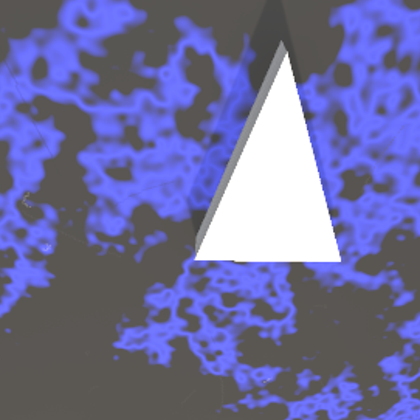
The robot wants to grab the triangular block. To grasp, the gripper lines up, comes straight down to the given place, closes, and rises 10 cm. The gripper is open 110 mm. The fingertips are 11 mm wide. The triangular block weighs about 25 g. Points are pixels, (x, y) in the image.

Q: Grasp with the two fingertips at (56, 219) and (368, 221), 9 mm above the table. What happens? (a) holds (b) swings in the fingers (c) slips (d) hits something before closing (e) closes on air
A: a
